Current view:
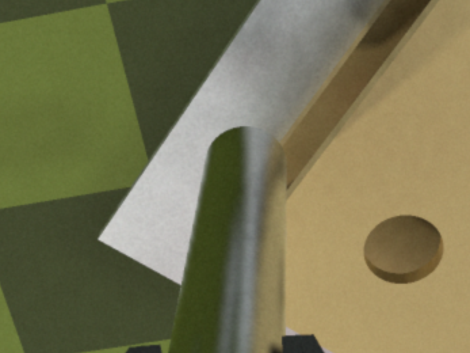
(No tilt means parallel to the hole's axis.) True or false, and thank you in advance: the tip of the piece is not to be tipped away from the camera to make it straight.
True

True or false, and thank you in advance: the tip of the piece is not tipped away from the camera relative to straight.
False

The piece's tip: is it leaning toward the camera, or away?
away

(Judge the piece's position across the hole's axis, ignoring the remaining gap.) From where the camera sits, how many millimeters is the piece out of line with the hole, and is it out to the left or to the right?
25 mm, to the left

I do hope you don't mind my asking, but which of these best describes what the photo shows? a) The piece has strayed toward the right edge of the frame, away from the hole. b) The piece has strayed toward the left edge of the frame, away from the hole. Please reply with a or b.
b

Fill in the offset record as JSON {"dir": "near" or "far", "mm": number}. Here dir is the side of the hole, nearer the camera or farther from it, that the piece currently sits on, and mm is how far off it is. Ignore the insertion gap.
{"dir": "near", "mm": 20}
